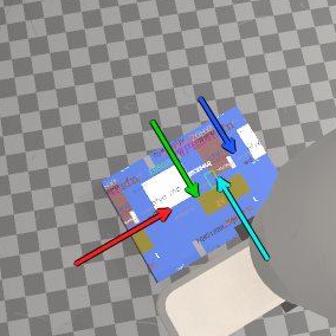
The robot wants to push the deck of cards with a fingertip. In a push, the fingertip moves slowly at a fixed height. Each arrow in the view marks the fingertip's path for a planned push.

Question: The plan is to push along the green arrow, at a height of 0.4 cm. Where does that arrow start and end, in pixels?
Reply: From [152, 122] to [196, 194]

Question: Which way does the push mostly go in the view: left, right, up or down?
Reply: down

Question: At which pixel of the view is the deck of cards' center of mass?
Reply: [197, 193]

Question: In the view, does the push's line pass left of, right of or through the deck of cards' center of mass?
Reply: Through it

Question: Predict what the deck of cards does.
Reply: It slides along with almost no turn.
